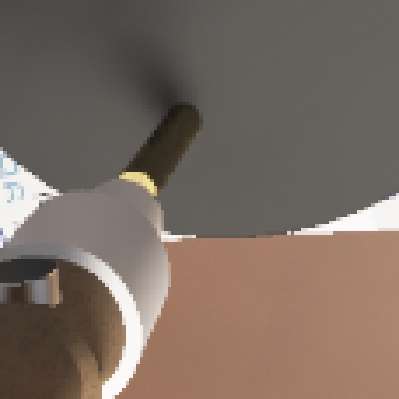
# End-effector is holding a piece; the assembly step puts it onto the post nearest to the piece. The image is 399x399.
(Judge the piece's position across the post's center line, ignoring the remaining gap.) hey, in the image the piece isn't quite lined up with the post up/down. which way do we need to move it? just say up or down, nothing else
down
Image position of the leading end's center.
(122, 218)
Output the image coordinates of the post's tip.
(134, 192)
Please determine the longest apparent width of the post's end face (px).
44 px
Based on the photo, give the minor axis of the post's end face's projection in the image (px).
42 px
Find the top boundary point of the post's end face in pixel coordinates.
(131, 171)
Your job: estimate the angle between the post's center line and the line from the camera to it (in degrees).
21.0°
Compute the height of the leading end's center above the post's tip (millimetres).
29.5 mm
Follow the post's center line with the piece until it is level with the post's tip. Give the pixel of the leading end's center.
(157, 165)
